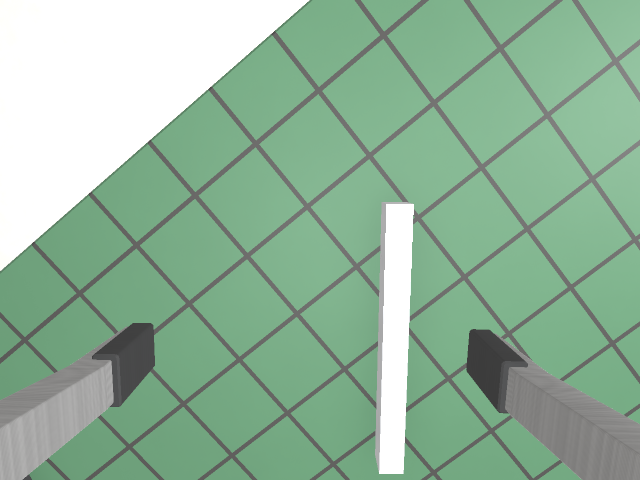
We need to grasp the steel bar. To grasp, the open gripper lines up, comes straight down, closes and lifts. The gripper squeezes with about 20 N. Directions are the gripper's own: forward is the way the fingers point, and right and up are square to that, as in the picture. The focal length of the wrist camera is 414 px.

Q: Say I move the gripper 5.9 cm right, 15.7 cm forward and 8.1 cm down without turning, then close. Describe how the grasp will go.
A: It's held firmly, and lifts cleanly.

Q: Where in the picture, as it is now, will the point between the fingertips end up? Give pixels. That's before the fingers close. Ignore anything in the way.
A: (389, 366)

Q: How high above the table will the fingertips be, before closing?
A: 1.0 cm
